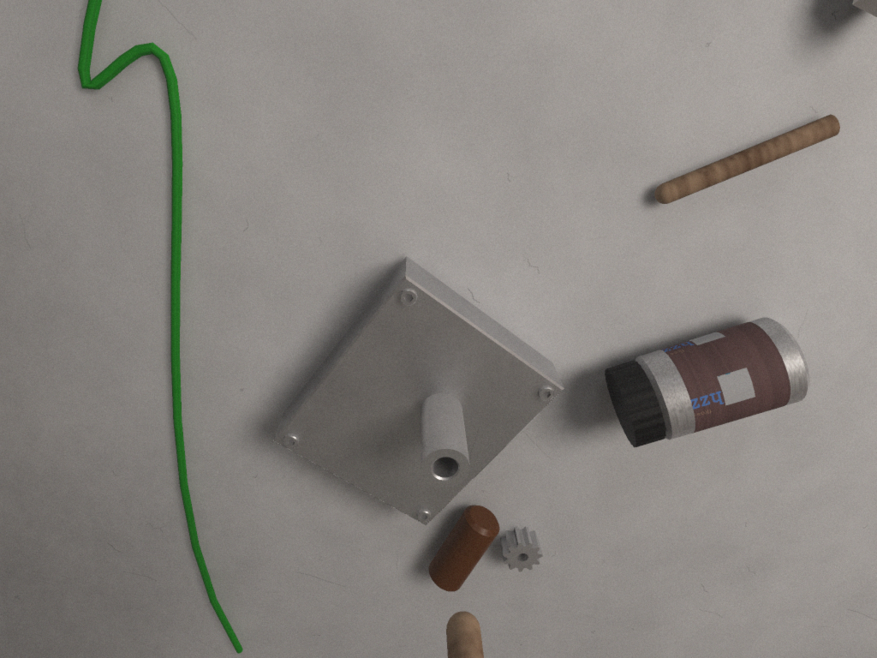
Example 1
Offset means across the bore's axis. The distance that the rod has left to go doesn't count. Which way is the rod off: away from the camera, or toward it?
toward
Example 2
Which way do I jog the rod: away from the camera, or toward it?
away
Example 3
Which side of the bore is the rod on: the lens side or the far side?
the lens side
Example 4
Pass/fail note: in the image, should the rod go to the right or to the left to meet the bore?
To the left
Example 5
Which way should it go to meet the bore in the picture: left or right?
Left
